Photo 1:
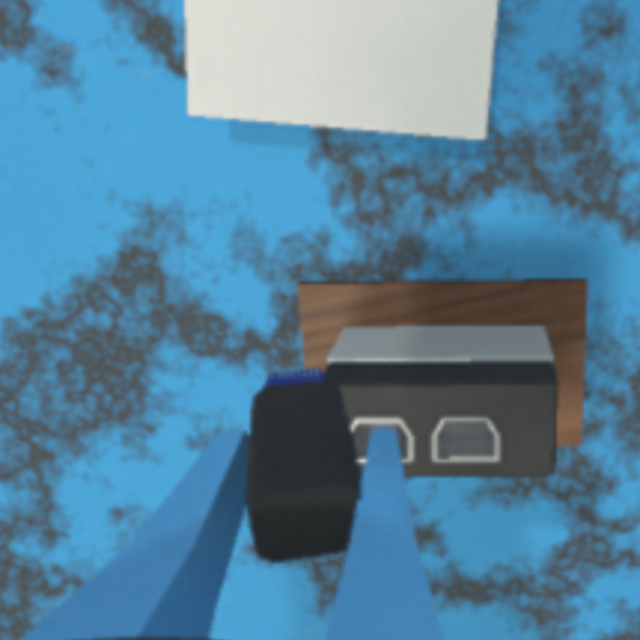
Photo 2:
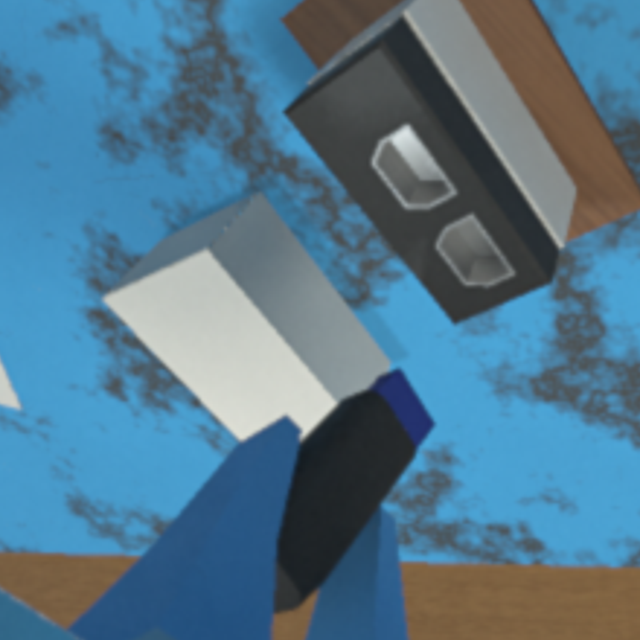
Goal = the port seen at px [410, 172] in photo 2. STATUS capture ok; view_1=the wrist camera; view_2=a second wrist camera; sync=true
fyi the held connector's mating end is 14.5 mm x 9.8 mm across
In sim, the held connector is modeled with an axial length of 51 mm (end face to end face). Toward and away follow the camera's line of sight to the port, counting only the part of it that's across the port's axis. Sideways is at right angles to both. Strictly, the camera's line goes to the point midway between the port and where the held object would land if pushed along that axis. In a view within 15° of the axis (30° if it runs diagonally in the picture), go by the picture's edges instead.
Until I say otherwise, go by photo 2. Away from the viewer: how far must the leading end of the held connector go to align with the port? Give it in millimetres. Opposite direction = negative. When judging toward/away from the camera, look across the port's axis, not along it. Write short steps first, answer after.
Photo 2: leading end at (401, 402), port at (410, 172)
Photo 1: leading end at (296, 391), port at (465, 439)
Let g be the gap along the axis, d the offset away from photo 2's camera, and s the offset to the right in photo 2
s ≈ 18.5 mm
In photo 2 it looks 41.1 mm out along the axis: 0.53 g + 0.84 d - 0.1 s = 41.1
In photo 1 it looks -9.8 mm out along the axis: 0.45 g - 0.76 d + 0.47 s = -9.8
Solving: g = 21.9 mm, d = 37.3 mm
Final answer: -37.3

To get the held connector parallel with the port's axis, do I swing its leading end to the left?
Yes

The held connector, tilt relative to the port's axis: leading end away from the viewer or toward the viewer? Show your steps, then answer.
If it were straight, the held connector would be seen about 49° from end-on
It's seen about 41° from end-on
Its rear end leans 49 - 41 = 8° toward the viewer, so its leading end points away from the viewer
Final answer: Away

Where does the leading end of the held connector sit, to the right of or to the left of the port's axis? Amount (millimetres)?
18.5 mm right
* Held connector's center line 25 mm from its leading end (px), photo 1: (301, 444)
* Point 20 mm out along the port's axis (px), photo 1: (465, 480)
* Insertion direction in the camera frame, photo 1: [-0.01, -0.29, 0.96]
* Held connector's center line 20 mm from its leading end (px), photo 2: (355, 456)
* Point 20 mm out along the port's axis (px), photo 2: (378, 225)
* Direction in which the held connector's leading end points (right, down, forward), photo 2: [0.34, -0.44, 0.83]
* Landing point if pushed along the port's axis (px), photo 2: (428, 336)
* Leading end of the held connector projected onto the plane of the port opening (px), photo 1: (317, 356)

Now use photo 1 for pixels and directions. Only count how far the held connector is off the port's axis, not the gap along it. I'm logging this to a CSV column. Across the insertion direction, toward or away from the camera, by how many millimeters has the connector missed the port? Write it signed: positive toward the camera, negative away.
12.7

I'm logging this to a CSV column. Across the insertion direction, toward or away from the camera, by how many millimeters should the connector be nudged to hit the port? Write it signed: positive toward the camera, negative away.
-12.7

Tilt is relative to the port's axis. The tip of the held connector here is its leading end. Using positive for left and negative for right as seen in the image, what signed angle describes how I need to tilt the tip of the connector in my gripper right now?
-14°

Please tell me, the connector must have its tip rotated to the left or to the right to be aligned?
To the right.
